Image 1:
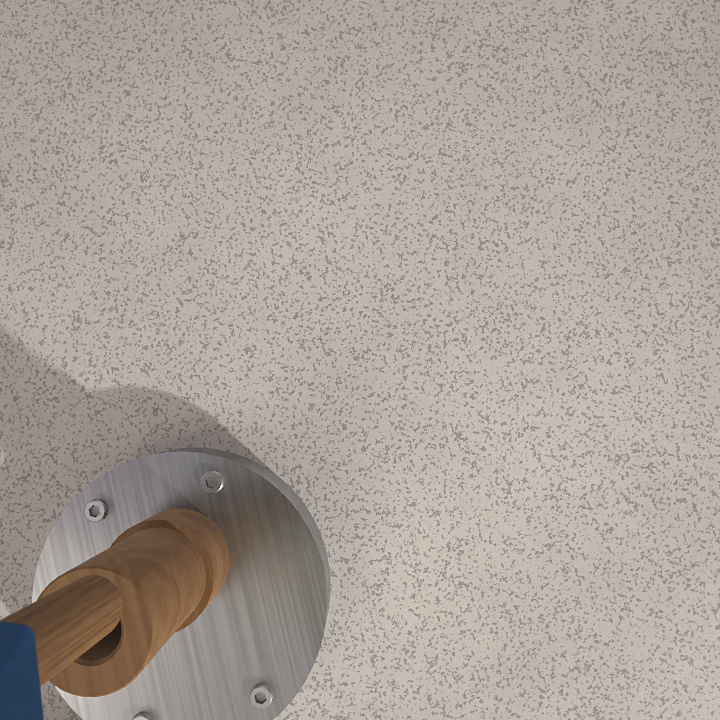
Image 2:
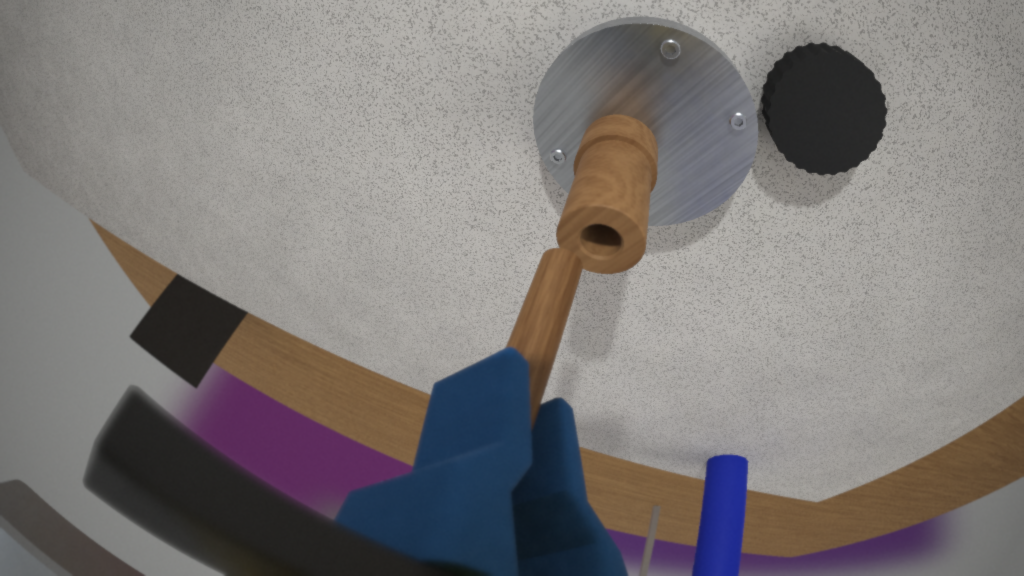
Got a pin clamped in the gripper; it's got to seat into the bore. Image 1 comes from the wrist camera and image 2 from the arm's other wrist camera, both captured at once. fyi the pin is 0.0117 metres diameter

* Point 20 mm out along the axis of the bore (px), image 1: (37, 675)
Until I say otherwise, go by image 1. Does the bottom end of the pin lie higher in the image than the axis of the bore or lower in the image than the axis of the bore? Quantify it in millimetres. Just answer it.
8.1 mm higher
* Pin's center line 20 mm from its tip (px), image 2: (541, 321)
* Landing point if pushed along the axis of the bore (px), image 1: (113, 591)
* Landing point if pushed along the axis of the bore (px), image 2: (568, 241)
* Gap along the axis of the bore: 9.6 mm
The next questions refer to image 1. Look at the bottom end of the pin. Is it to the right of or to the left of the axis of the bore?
Right
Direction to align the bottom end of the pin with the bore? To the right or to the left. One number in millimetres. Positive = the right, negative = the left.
-4.5
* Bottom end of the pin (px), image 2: (561, 263)
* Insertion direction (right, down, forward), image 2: [0.29, -0.73, 0.62]
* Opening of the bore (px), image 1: (90, 631)
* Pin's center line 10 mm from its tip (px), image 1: (65, 624)
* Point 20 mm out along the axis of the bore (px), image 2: (588, 294)
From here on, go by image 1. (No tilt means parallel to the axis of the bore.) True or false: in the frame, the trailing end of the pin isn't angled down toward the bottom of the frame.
True
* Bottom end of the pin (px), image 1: (92, 607)
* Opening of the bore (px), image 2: (600, 242)
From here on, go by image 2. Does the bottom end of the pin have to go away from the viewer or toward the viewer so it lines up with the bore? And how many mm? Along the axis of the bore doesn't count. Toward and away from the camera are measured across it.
2.7 mm toward
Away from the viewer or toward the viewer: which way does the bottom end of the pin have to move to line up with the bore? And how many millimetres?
2.7 mm toward
